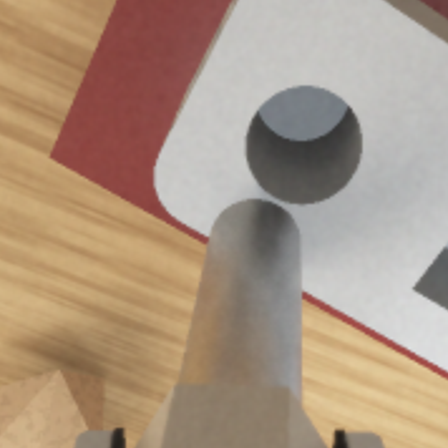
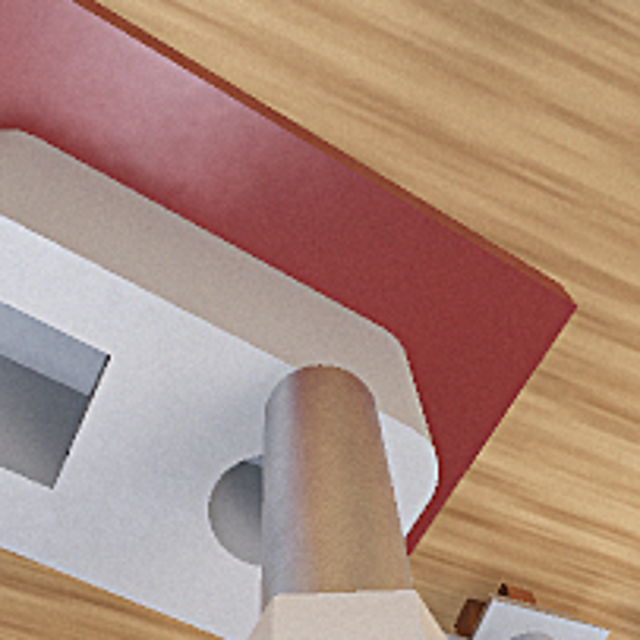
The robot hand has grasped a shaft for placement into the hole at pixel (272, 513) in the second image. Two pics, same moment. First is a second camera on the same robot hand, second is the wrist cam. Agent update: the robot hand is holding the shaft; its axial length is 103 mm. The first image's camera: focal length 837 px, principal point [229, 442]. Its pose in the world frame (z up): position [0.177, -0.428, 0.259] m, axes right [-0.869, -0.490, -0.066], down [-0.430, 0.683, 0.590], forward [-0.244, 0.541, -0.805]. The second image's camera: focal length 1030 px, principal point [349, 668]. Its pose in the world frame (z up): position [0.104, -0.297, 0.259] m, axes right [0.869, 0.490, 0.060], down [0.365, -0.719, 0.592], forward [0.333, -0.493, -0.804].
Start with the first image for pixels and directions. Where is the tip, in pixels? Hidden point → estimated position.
[255, 240]
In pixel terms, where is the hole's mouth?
[303, 147]
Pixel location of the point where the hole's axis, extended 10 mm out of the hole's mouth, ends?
[303, 162]
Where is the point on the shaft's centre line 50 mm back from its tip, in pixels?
[244, 350]
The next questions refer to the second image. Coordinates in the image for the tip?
[320, 416]
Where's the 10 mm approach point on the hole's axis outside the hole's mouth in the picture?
[272, 538]
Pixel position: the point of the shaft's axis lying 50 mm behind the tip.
[333, 550]
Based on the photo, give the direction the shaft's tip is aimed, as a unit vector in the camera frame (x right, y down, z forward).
[-0.06, -0.59, 0.80]
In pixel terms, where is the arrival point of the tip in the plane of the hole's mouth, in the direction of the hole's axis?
[320, 413]
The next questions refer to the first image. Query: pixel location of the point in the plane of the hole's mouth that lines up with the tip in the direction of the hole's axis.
[255, 238]
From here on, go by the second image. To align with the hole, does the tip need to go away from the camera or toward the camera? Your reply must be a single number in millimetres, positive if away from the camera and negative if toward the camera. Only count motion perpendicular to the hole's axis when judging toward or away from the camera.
20.6
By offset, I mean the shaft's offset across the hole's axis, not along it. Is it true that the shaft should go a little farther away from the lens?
Yes
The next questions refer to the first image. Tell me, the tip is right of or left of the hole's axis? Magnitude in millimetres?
left, 9.6 mm
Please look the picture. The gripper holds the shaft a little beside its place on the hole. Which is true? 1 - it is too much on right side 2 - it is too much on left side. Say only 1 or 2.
2
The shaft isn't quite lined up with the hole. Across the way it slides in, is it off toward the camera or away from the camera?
away
